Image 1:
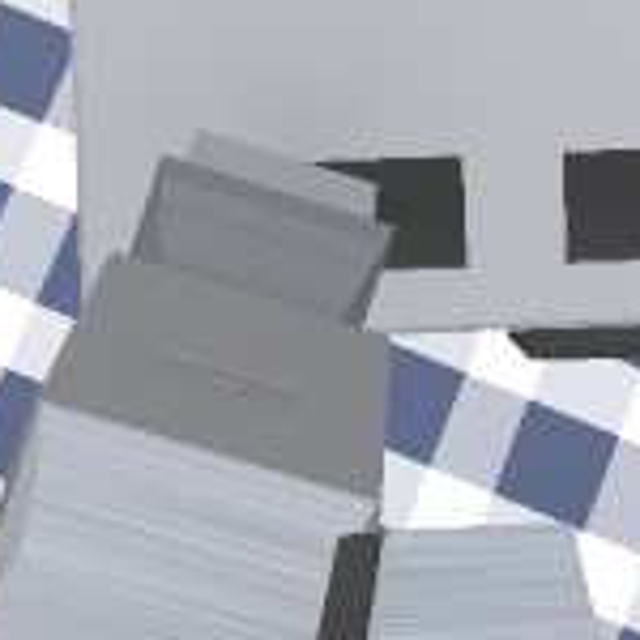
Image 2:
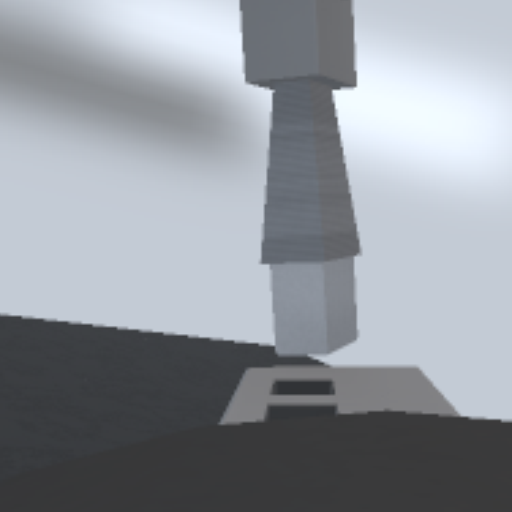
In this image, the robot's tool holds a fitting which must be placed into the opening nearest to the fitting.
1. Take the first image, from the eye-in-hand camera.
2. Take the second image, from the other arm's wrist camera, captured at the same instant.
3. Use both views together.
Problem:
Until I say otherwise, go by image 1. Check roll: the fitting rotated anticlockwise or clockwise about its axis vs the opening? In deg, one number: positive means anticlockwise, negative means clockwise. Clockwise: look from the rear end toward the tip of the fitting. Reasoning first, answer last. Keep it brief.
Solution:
Across its tip, its midline runs from (187, 177) to (356, 229)
Matched to the opening, that would run from (183, 207) to (360, 199)
So it's rolled about 20° clockwise
Answer: -20
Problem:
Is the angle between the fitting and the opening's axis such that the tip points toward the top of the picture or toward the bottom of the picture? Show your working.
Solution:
Tip at (272, 203)
50 mm back along its center line: (208, 436)
If it were straight, that would be at (176, 391)
The difference has a component of 45.5 px toward the bottom of the picture
At about 16.96 px/mm, that's 45.5 / 16.96 = 2.7 mm
Its rear end leans asin(2.7 / 50) = 3° that way, so its tip points toward the top of the picture
Answer: up
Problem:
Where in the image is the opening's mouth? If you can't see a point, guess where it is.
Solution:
(369, 215)
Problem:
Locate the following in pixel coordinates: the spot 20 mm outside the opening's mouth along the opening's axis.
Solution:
(351, 275)
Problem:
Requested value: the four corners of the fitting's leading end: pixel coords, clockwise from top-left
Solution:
(203, 130), (372, 183), (341, 276), (172, 224)
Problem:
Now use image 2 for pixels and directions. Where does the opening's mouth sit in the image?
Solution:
(303, 386)
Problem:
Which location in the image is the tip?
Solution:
(318, 347)
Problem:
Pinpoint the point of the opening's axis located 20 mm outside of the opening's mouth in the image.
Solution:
(302, 255)
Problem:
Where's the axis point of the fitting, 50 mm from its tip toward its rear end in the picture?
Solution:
(299, 25)
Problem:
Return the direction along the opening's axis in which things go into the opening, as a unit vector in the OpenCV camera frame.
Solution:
[0.00, 0.99, 0.11]
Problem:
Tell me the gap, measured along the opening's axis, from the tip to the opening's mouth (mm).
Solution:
5.2 mm
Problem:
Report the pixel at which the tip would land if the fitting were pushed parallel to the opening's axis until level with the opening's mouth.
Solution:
(318, 379)
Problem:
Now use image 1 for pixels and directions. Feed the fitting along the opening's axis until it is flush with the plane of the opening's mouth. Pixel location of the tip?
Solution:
(279, 190)
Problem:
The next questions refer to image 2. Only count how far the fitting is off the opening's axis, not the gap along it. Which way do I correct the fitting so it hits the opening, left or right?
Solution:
left
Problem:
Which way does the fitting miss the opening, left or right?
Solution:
right
